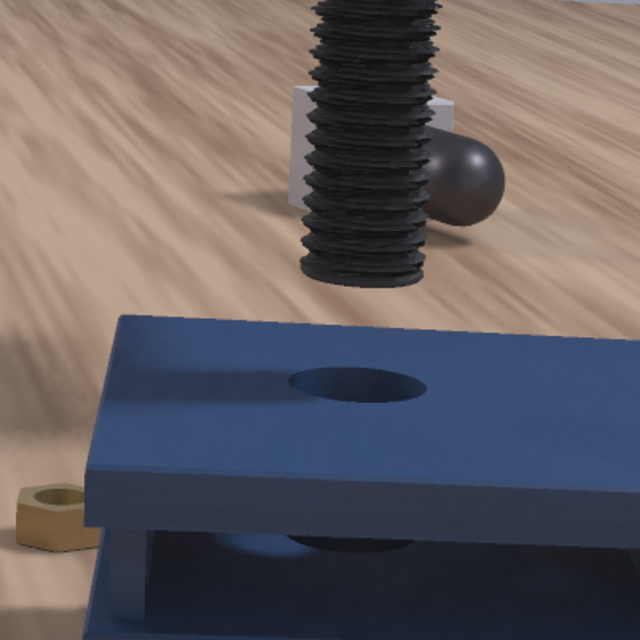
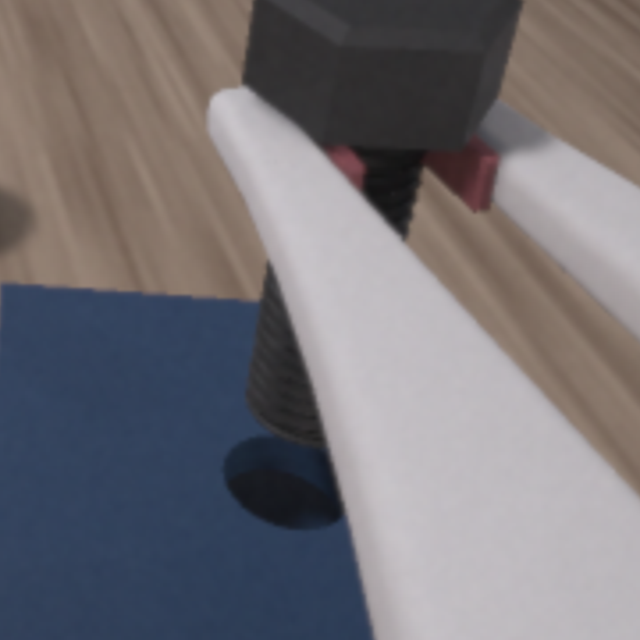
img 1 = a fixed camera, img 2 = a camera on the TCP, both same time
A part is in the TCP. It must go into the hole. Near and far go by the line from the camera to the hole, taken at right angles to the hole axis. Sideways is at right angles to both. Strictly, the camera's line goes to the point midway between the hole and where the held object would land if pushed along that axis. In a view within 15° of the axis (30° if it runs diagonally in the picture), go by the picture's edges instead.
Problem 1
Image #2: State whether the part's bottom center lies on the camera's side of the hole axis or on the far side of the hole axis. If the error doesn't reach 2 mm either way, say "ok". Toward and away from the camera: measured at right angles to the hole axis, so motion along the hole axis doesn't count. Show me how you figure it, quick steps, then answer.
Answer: Image #2: bottom at (302, 407), hole at (286, 480)
Image #1: bottom at (361, 275), hole at (357, 384)
Let g be the gap along the axis, d the offset away from image #2's camera, and s the offset to the right in image #2
s ≈ 0.1 mm
In image #2 it looks 7.6 mm out along the axis: 0.7 g + 0.71 d = 7.6
In image #1 it looks 10.1 mm out along the axis: 0.97 g - 0.25 d + 0.06 s = 10.1
Solving: g = 10.5 mm, d = 0.4 mm
So: ok
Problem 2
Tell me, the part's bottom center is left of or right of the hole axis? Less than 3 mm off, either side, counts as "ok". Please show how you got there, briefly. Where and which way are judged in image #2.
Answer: Bottom at (302, 407), hole at (286, 480)
Gap along the axis ≈ 10.5 mm
Pushed straight in, it lands at (288, 479)
Its miss has a component of 1.4 px right
Scale that way ≈ 10.1 px/mm
Offset = 1.4 / 10.1 = 0.1 mm
So: ok
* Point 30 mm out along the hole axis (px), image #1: (375, 64)
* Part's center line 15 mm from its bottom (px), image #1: (370, 113)
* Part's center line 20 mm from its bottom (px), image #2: (334, 253)
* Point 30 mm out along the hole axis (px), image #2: (331, 259)
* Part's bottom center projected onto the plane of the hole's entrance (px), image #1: (355, 384)
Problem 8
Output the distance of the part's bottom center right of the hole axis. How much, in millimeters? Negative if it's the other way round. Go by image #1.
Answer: -0.2
